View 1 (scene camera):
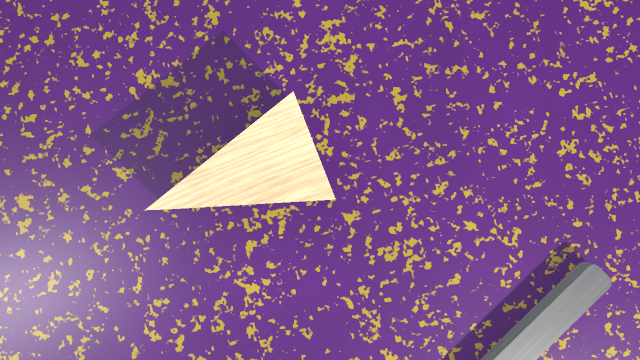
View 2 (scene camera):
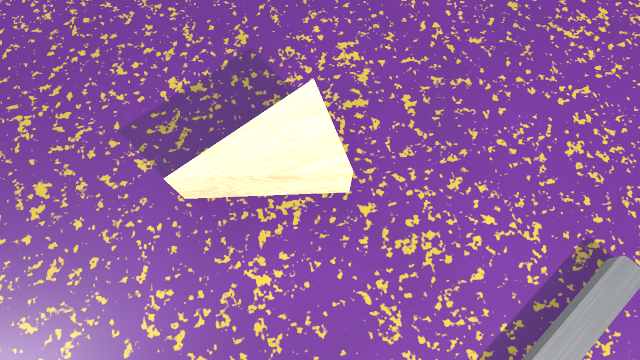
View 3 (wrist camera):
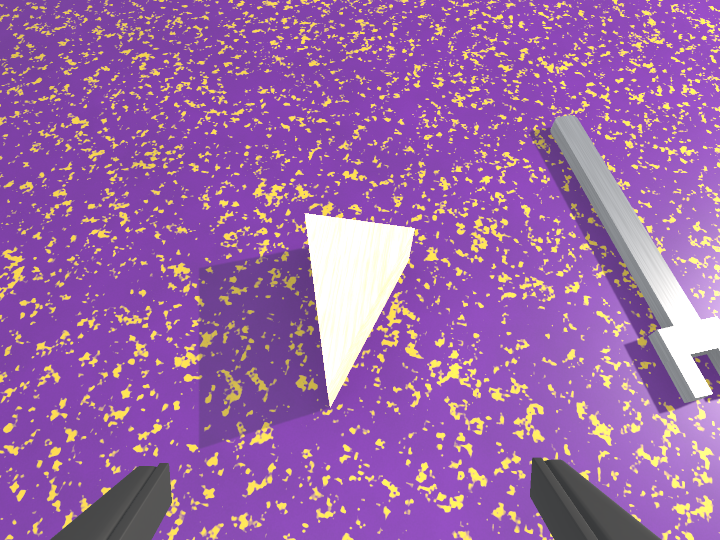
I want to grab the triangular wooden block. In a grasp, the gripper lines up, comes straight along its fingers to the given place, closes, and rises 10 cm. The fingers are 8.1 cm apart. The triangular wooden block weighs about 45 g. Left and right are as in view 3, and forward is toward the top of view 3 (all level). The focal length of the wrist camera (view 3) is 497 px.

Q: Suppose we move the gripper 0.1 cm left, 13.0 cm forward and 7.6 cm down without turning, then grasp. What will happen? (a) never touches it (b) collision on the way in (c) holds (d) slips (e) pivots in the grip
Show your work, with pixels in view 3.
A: Open fingertips: (269, 212) and (435, 211)
Their height above the table: 3.8 cm
Way in: clear.
Between the pads: nothing. They close 0.4 cm short of it.
Answer: a

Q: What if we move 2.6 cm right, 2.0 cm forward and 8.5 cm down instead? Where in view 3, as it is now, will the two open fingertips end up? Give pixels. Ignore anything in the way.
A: (315, 454) and (519, 451)

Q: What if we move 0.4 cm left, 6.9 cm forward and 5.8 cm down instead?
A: (241, 310) and (445, 308)

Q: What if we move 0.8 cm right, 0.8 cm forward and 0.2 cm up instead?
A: (212, 443) and (563, 438)

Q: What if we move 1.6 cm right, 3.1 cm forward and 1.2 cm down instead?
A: (264, 367) and (555, 363)
